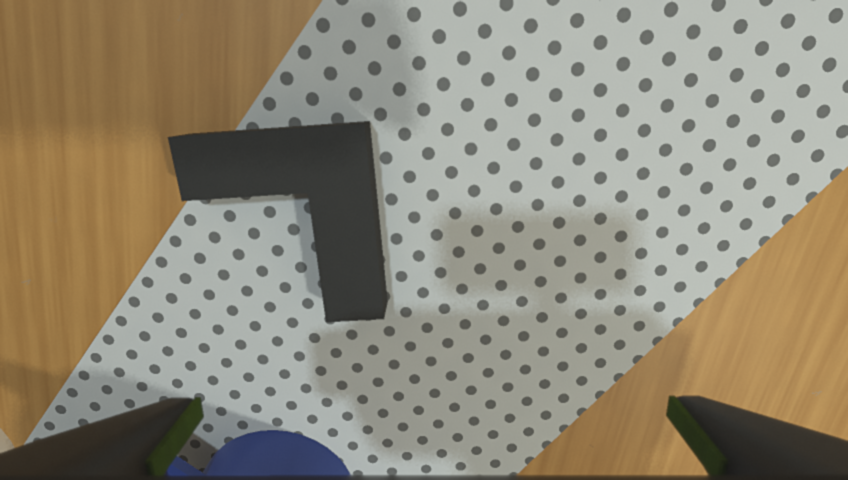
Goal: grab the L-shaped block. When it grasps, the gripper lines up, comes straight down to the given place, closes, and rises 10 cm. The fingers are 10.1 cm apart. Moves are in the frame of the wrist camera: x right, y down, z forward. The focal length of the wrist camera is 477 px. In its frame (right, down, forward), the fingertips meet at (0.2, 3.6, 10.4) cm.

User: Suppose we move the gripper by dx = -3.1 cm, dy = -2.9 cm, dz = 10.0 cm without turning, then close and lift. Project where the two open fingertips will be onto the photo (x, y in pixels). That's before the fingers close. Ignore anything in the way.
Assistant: (238, 258) and (474, 256)

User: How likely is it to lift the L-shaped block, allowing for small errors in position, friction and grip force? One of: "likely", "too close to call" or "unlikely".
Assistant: likely
